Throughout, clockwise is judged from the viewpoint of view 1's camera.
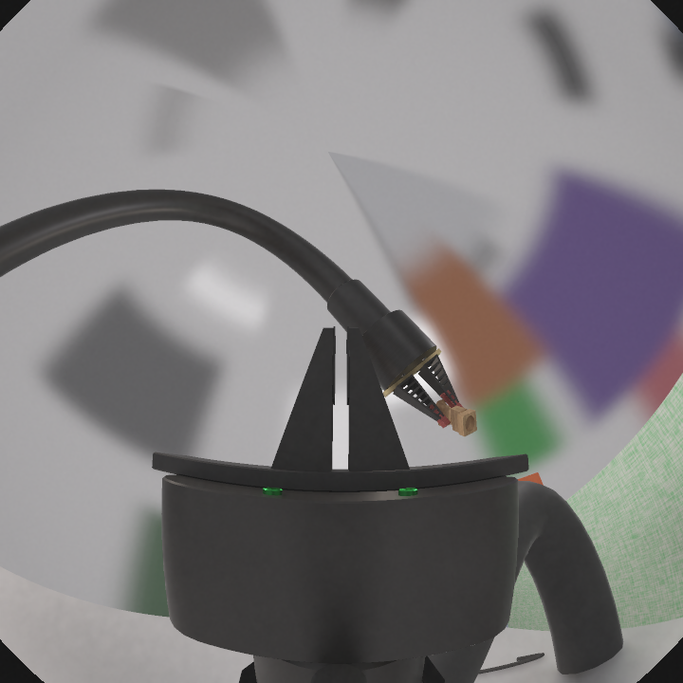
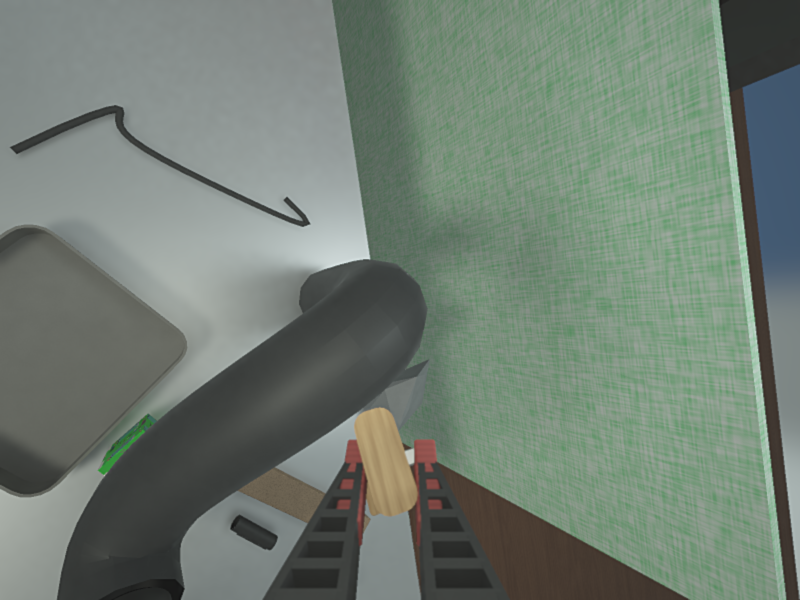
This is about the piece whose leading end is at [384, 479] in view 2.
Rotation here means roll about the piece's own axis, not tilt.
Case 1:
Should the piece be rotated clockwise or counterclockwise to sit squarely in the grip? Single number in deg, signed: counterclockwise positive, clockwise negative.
18.8

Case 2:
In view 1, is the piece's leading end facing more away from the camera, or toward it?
Toward
